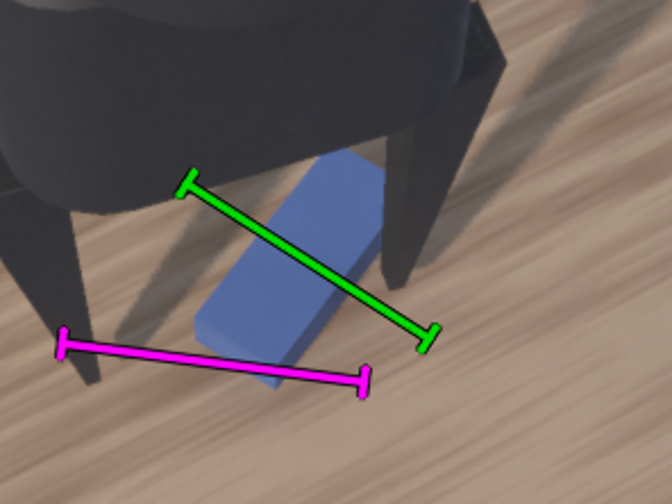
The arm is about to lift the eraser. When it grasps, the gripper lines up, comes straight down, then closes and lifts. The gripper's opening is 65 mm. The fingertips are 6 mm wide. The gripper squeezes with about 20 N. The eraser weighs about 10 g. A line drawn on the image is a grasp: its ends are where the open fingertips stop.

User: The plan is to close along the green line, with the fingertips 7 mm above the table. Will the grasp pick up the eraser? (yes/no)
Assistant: yes
